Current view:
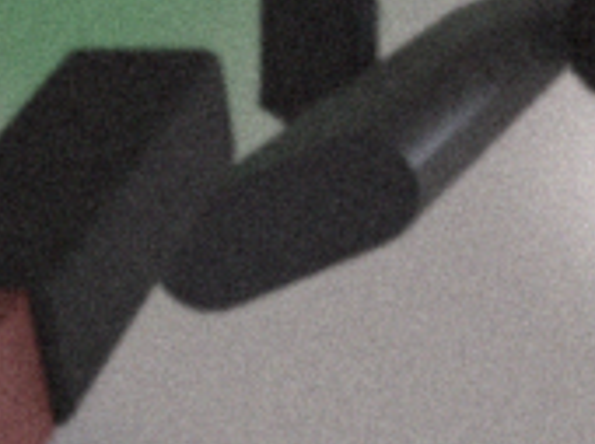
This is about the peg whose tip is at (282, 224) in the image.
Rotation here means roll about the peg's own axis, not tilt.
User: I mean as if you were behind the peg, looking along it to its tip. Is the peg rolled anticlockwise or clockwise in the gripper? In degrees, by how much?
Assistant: 17° clockwise
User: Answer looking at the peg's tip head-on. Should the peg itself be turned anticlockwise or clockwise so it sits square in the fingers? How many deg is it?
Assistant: 17° clockwise
